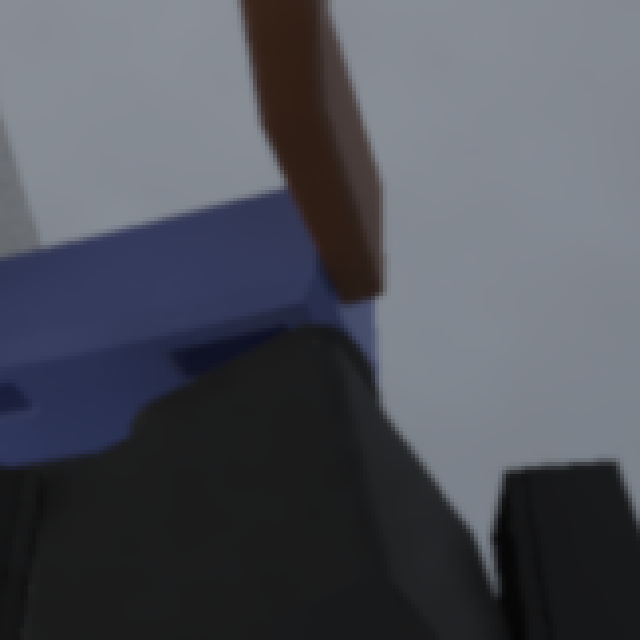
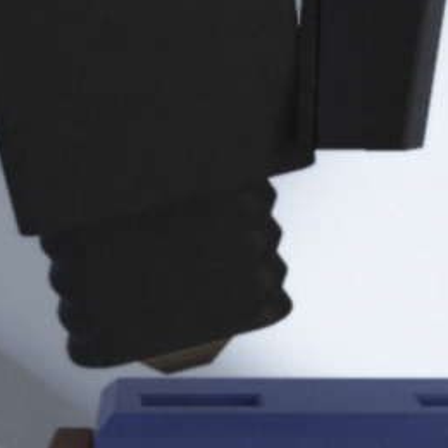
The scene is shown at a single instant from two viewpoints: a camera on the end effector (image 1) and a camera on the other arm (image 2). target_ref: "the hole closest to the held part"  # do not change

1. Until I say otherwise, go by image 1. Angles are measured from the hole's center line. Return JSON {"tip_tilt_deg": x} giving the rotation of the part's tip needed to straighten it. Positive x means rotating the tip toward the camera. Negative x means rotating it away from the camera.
{"tip_tilt_deg": 19}

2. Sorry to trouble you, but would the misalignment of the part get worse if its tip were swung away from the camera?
Yes

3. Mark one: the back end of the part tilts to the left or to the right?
right

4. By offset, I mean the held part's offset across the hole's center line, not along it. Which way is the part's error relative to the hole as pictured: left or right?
Right

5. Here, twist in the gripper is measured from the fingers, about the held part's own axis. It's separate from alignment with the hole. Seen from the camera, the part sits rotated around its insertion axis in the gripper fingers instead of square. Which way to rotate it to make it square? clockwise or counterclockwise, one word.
clockwise

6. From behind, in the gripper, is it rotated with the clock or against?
against

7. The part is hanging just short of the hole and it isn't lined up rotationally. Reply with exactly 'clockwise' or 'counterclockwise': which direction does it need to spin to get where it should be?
clockwise

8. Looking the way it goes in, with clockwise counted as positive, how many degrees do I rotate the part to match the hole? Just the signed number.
+9

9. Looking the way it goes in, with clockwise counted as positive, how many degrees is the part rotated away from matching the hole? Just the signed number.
-9
